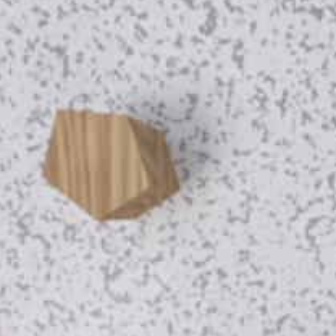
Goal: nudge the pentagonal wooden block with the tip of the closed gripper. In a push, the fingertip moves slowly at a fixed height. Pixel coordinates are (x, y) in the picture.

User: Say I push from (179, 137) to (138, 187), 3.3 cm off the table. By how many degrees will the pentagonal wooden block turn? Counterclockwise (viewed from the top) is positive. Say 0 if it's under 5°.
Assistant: -33
